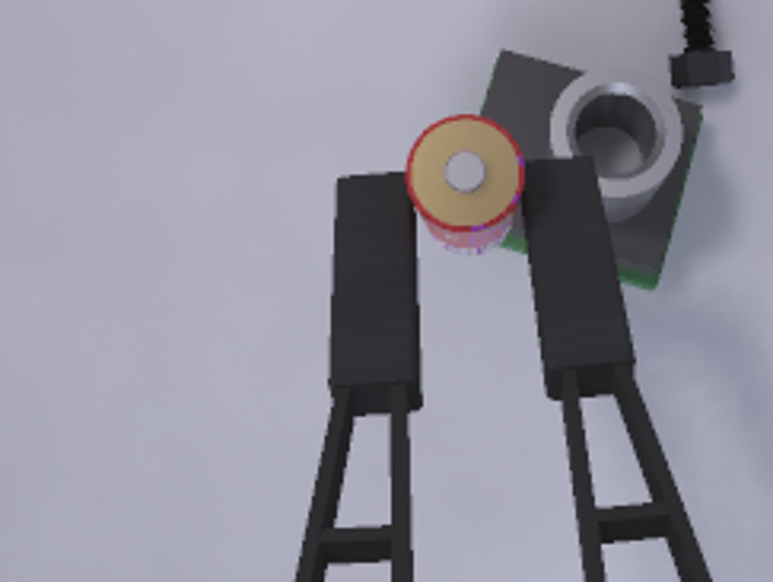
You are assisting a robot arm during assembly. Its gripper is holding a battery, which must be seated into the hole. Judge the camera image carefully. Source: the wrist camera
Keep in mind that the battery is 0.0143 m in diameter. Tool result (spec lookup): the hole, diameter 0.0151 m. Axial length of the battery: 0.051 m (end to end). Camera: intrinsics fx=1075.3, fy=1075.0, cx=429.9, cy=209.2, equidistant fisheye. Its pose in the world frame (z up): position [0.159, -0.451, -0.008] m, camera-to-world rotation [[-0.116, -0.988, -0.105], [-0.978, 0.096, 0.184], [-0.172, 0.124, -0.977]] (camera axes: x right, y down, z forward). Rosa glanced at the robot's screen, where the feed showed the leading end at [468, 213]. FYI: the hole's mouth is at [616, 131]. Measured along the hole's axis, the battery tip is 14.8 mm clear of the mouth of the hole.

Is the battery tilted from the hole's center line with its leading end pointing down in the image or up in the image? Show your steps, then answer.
Leading end at [468, 213]
50 mm back along its center line: [465, 172]
If it were straight, that would be at [444, 152]
The difference has a component of 20.3 px down in the image
At about 8.23 px/mm, that's 20.3 / 8.23 = 2.5 mm
Its rear end leans asin(2.5 / 50) = 3° that way, so its leading end points up in the image
=> up

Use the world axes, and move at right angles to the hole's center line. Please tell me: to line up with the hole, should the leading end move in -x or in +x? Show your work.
Move right ≈ 26.0 mm, along [-0.09, -0.99, -0.08]
Move down in the image ≈ -16.9 mm, along [-0.96, 0.07, 0.27]
x: 26.0 × -0.09 + -16.9 × -0.96 = 13.9 mm
=> +x

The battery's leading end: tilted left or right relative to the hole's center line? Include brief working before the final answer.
Leading end at [468, 213]
50 mm back along its center line: [465, 172]
If it were straight, that would be at [444, 152]
The difference has a component of 20.4 px right
At about 8.37 px/mm, that's 20.4 / 8.37 = 2.4 mm
Its rear end leans asin(2.4 / 50) = 3° that way, so its leading end points left
=> left

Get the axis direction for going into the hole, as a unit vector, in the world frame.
[-0.26, 0.10, -0.96]

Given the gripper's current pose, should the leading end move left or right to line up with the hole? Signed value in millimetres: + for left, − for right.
-26.0

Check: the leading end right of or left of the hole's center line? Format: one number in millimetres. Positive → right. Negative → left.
-26.0

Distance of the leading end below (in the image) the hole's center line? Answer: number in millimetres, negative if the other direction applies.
16.9

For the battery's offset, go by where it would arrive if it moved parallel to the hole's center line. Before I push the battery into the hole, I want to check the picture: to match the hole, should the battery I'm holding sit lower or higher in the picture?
higher

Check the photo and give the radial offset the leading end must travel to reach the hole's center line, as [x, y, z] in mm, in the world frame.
[13.9, -27.0, -6.7]

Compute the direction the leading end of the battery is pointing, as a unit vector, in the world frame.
[-0.21, 0.15, -0.97]

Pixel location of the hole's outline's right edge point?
[657, 130]

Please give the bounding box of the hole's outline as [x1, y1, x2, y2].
[575, 91, 657, 171]

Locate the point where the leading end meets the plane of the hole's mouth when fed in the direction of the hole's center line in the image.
[473, 225]
